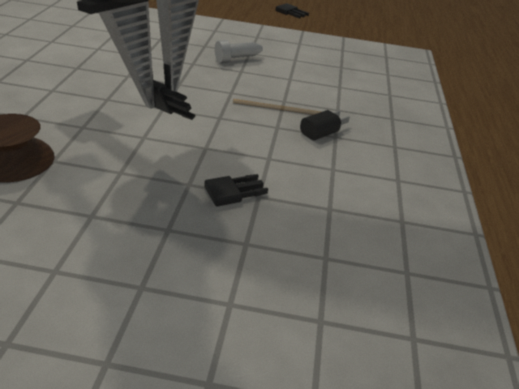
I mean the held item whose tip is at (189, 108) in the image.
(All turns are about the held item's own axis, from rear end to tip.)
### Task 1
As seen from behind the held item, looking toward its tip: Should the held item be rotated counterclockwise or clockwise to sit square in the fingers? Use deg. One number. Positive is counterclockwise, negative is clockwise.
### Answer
24
